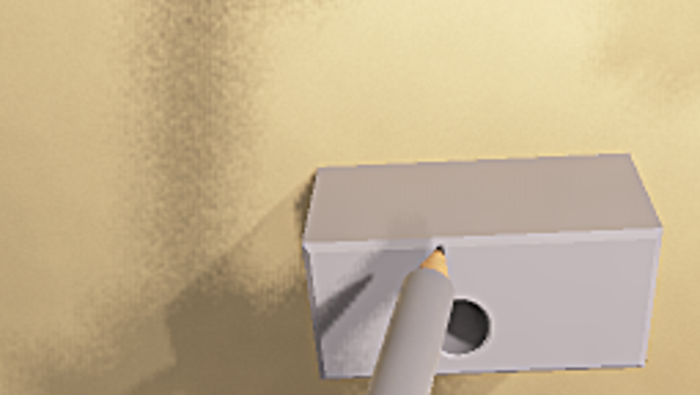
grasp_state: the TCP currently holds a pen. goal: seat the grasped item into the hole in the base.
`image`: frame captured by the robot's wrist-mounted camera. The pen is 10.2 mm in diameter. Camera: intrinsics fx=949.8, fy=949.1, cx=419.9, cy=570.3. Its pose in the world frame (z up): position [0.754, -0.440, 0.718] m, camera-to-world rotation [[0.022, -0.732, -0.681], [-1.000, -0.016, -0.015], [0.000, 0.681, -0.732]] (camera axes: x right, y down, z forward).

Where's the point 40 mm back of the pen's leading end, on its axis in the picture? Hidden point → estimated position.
(404, 371)
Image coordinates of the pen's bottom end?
(440, 247)
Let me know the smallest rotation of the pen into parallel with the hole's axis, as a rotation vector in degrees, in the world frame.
[9, 7, 0]
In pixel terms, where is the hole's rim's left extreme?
(428, 331)
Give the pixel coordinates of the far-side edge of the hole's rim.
(460, 356)
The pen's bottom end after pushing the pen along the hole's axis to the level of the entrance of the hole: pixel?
(439, 217)
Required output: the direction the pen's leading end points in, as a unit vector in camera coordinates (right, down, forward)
[0.17, -0.75, 0.64]
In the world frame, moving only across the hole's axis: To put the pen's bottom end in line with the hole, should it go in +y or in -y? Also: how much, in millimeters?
-y, 5.3 mm
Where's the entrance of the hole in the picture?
(458, 329)
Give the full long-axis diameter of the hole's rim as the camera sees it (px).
61 px
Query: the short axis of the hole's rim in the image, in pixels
54 px
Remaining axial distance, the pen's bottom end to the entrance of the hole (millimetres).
14.5 mm
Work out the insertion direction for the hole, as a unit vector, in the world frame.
[0.00, 0.00, -1.00]
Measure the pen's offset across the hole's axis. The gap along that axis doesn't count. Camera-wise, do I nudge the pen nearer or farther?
farther
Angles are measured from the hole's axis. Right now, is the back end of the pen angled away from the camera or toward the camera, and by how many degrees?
Away from the camera, 6 degrees
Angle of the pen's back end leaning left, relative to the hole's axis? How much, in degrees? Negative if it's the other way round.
10
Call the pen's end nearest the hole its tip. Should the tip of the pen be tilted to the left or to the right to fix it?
The tip should be tilted to the left.
